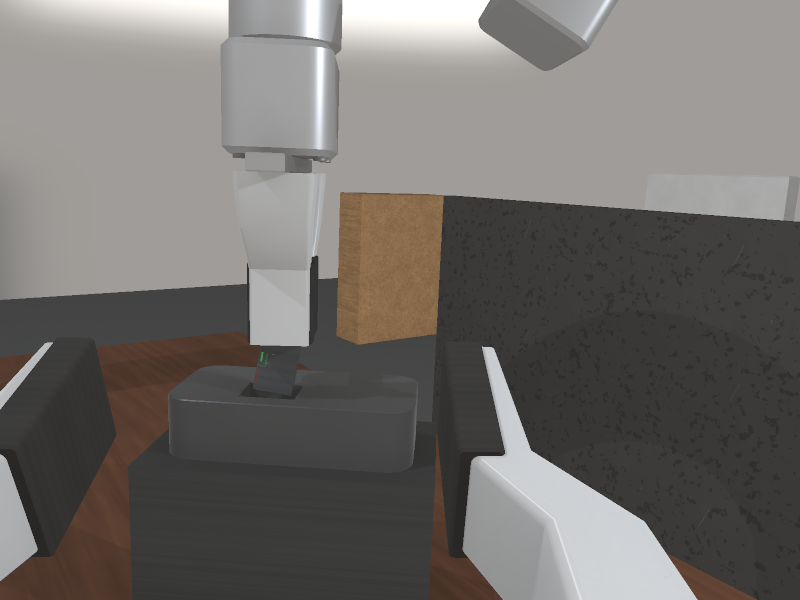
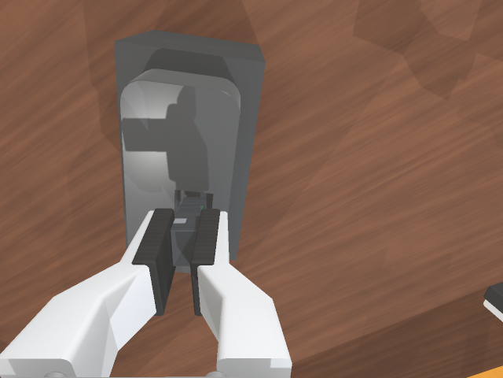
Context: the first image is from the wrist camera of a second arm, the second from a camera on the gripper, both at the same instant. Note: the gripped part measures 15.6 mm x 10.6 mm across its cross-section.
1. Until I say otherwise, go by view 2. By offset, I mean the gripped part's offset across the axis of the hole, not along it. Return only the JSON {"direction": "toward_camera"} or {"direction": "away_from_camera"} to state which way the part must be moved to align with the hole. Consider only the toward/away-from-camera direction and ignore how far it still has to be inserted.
{"direction": "away_from_camera"}
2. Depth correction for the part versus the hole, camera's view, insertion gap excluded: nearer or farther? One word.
farther
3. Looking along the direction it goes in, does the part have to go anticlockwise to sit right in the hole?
No
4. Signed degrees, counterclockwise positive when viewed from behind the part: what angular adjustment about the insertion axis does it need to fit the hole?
-6.5
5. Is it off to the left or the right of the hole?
right
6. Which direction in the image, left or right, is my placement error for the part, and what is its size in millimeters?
Right, 1 mm
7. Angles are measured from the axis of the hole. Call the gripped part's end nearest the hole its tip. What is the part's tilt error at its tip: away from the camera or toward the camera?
The tip is off by 9.6° away from the camera.
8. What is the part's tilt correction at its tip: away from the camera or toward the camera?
The tip needs 9.6° toward the camera.
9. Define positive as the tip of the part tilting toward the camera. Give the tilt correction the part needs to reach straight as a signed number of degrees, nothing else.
9.6
